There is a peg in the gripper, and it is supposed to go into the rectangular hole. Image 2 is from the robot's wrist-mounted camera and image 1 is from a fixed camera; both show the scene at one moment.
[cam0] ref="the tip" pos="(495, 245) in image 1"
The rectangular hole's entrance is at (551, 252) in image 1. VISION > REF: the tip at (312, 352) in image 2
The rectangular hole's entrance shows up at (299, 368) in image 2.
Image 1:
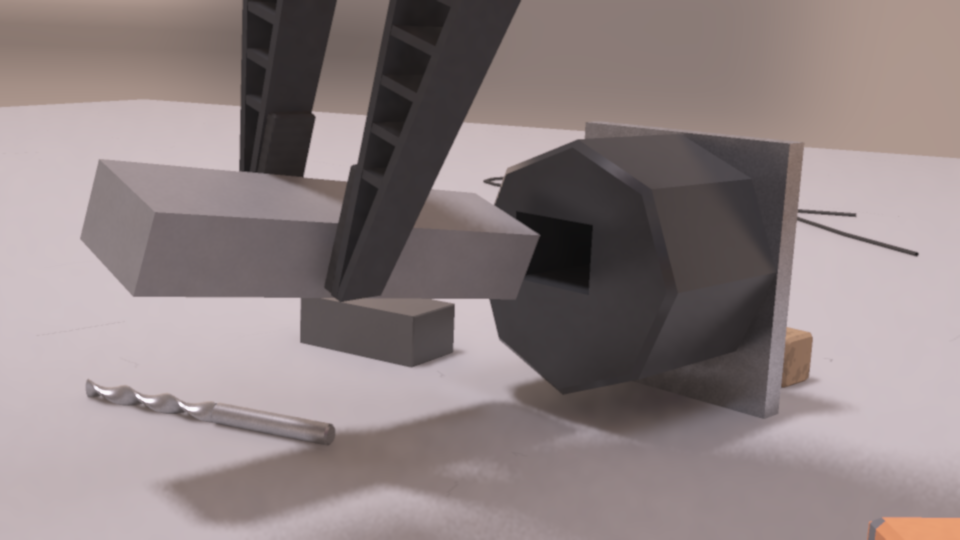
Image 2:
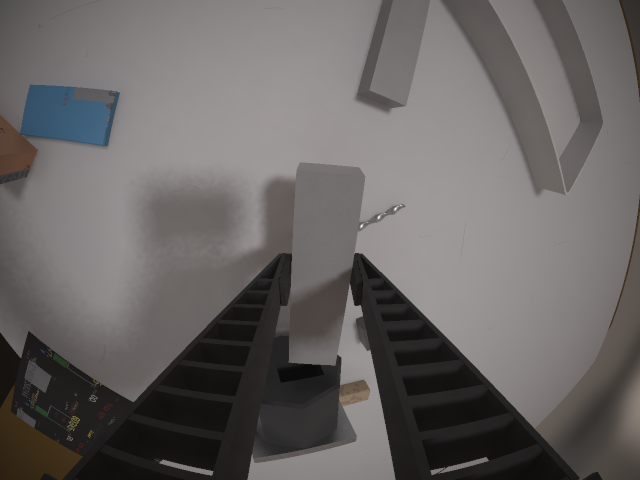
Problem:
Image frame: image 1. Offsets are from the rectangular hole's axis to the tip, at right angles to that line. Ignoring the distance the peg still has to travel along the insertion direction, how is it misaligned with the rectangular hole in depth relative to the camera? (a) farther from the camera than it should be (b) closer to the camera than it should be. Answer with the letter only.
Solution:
a
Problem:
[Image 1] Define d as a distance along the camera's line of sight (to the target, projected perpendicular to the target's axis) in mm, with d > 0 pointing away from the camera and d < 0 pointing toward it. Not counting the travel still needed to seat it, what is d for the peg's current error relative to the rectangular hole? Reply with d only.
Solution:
6.0
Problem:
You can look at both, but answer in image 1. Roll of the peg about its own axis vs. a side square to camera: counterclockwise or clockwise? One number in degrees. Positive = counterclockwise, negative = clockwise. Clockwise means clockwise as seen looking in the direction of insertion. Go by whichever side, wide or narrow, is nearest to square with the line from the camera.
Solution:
-23
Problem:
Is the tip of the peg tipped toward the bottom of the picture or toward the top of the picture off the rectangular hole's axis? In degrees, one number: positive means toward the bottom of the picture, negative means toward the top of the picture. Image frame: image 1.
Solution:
8
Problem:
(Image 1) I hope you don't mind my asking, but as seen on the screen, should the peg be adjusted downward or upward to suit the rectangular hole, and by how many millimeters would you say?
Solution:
Downward, 3.3 mm
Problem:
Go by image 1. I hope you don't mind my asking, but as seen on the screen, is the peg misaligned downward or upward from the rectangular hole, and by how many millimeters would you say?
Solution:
Upward, 3.3 mm
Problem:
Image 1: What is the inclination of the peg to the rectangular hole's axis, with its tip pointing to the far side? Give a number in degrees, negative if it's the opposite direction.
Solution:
-1
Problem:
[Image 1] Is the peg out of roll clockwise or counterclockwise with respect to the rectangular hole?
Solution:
Clockwise
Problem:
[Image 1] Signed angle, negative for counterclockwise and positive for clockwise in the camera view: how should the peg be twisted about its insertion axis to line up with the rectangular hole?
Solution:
-17°
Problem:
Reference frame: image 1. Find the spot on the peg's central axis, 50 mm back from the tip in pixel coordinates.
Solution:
(304, 235)
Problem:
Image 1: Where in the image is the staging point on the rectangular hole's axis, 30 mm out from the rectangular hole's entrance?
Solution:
(453, 267)
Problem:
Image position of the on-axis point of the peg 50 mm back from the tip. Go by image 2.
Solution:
(321, 265)
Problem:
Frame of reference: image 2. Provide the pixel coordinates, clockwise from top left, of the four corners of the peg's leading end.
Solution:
(291, 340), (334, 343), (335, 365), (288, 362)
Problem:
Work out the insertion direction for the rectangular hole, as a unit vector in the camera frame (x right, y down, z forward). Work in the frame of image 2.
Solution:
[0.00, 0.94, 0.33]
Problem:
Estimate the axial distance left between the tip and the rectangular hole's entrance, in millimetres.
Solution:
11.0 mm
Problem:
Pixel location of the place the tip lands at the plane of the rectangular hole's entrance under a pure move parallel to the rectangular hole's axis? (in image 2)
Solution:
(312, 368)
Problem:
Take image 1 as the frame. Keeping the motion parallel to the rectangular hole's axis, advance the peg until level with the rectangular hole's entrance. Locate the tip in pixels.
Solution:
(529, 240)
